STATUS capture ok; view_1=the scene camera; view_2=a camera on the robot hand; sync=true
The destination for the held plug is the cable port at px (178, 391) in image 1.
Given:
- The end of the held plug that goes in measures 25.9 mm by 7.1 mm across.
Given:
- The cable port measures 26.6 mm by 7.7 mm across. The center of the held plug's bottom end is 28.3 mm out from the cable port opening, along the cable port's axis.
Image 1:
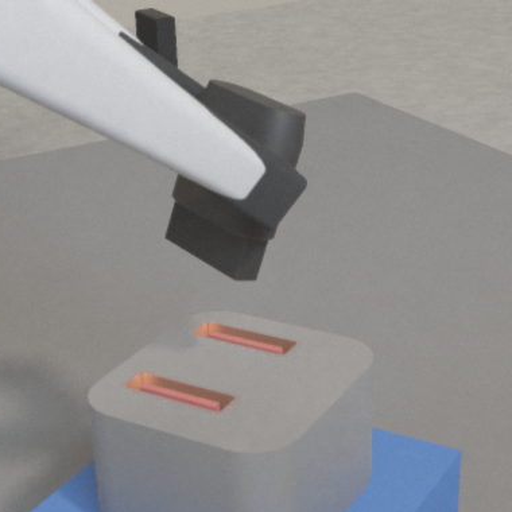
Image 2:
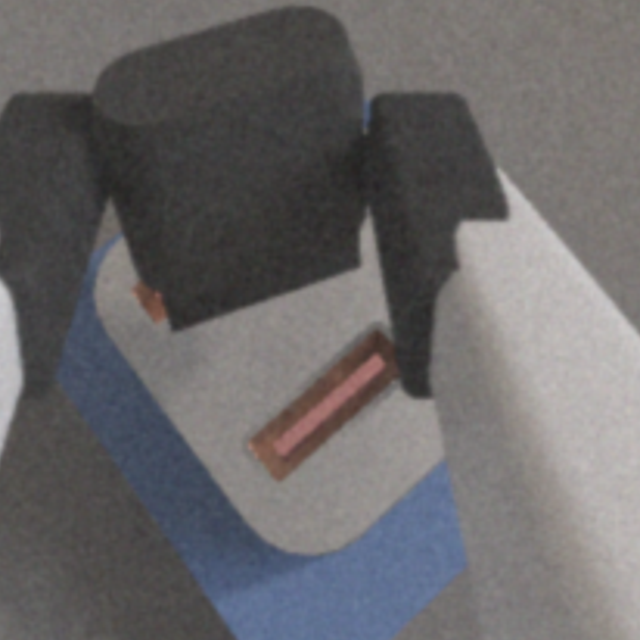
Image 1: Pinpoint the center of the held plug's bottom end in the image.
(209, 259)

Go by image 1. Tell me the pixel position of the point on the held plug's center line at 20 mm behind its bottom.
(233, 176)

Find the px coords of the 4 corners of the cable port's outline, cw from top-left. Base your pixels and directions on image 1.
(122, 386), (141, 372), (236, 397), (219, 412)

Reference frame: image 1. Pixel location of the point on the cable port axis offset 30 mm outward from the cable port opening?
(170, 273)

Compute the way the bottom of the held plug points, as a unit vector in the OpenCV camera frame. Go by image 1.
[-0.27, 0.91, 0.33]

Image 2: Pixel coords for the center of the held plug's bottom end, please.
(260, 279)

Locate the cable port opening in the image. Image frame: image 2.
(329, 403)

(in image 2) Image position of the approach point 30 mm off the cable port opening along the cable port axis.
(322, 368)

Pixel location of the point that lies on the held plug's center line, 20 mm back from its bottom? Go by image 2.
(242, 179)

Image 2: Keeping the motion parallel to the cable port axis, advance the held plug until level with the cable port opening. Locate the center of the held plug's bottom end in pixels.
(277, 327)

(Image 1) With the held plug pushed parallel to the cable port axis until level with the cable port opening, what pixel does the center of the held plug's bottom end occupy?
(214, 367)

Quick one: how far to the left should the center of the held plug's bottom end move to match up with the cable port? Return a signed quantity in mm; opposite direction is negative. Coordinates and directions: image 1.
8.8

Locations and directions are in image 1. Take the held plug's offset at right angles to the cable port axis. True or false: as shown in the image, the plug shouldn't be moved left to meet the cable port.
False

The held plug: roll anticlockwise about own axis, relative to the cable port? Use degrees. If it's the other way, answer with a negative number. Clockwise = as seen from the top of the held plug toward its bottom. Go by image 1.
-18

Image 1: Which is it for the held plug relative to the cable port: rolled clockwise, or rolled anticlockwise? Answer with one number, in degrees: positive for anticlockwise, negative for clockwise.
-18

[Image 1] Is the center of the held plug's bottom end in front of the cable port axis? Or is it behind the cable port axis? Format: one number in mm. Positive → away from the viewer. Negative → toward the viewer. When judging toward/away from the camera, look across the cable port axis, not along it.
10.9

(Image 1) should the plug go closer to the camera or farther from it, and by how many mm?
closer to the camera, 10.9 mm

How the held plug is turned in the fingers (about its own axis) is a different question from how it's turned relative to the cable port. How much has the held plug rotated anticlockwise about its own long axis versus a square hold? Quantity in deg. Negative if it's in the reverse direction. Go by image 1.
19

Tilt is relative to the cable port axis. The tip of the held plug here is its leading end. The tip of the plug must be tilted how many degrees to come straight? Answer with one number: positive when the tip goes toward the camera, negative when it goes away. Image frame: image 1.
-7°

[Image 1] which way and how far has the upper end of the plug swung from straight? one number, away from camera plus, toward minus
+7°

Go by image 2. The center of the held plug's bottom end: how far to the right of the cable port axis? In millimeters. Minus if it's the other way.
-7.9

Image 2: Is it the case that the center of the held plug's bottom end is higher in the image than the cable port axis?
Yes

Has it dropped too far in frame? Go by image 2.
No

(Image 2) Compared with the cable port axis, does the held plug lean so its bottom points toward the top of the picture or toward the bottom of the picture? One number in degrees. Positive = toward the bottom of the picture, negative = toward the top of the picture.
20

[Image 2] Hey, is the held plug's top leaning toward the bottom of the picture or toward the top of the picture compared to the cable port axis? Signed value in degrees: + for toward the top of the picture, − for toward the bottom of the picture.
20

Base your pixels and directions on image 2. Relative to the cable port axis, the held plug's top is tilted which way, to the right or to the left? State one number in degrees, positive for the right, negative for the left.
-1
